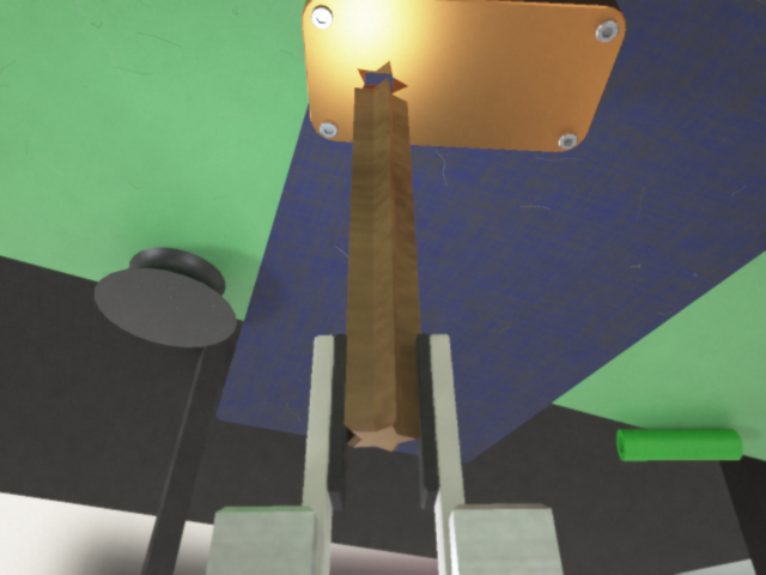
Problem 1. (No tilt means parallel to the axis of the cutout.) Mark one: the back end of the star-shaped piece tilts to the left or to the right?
right

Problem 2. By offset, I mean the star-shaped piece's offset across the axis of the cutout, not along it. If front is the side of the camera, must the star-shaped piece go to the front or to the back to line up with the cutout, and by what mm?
To the back, 2 mm.
